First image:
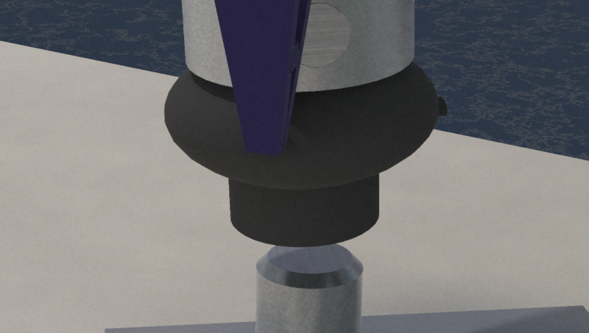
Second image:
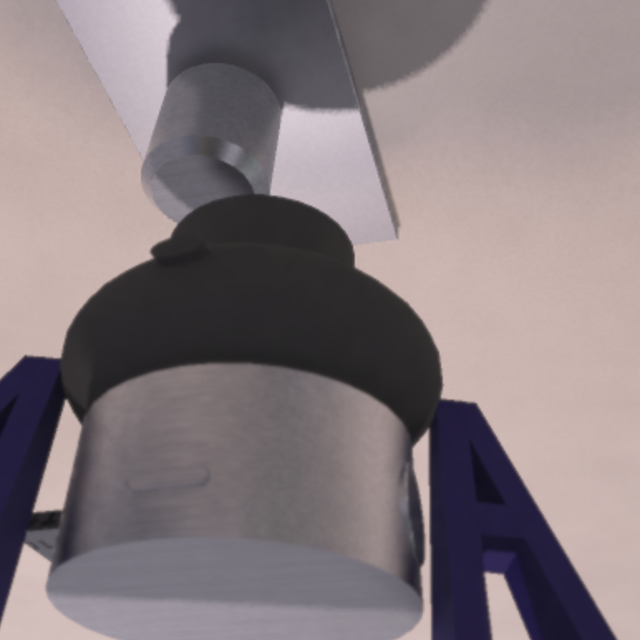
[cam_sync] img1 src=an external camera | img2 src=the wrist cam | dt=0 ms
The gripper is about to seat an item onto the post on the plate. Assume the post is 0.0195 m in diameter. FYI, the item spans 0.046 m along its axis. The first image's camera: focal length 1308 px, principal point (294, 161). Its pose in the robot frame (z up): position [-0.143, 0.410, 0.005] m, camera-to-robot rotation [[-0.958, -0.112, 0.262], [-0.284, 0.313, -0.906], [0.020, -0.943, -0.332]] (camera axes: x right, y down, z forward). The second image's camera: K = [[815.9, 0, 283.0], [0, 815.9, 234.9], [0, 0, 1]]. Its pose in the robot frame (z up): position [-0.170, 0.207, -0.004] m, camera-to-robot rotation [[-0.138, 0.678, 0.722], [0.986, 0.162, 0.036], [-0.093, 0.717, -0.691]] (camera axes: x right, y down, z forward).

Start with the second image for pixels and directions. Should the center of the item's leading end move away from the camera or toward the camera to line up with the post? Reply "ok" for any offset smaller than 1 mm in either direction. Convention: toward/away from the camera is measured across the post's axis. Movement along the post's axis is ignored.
away
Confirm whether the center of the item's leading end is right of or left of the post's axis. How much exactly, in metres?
0.010 m right
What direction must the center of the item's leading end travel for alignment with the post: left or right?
left
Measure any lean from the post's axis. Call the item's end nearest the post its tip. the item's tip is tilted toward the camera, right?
yes
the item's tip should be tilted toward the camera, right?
no
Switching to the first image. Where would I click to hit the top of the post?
(309, 256)
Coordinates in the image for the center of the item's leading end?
(304, 215)
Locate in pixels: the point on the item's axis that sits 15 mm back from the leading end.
(302, 134)
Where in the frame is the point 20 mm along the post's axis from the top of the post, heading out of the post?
(312, 152)
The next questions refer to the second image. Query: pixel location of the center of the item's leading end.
(261, 257)
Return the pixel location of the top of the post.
(203, 195)
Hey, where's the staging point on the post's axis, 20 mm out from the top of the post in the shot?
(178, 299)
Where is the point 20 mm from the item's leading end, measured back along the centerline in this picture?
(251, 385)
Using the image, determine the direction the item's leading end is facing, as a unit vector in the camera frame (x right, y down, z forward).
[0.04, -0.75, 0.66]
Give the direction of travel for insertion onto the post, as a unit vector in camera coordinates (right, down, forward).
[0.09, -0.72, 0.69]
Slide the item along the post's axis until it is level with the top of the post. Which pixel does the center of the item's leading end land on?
(270, 198)
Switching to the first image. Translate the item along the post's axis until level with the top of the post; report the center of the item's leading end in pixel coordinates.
(303, 278)
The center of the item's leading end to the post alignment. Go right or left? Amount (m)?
0.001 m right
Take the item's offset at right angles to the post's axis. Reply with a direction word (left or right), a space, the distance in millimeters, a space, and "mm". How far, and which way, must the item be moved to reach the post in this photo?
right 1 mm
